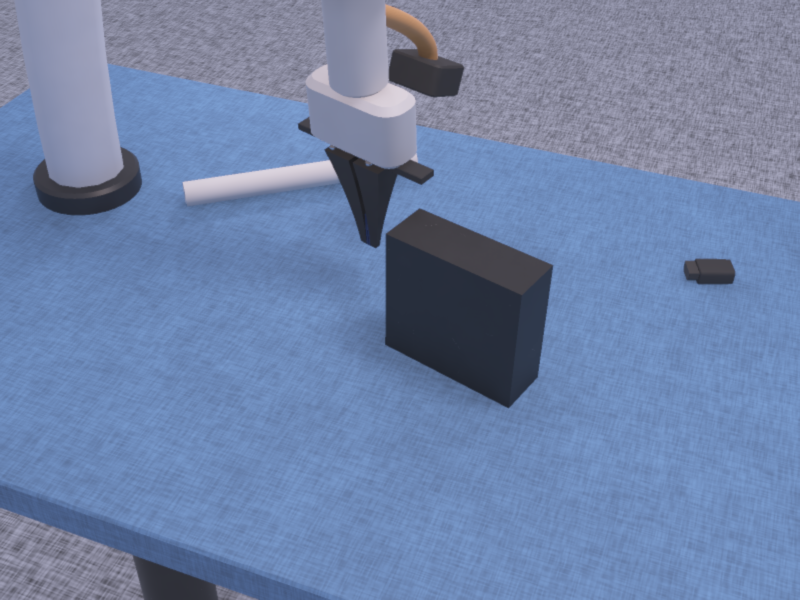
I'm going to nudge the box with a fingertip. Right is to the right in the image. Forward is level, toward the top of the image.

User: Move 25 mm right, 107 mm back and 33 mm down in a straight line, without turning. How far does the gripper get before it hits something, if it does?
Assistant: About 45 mm
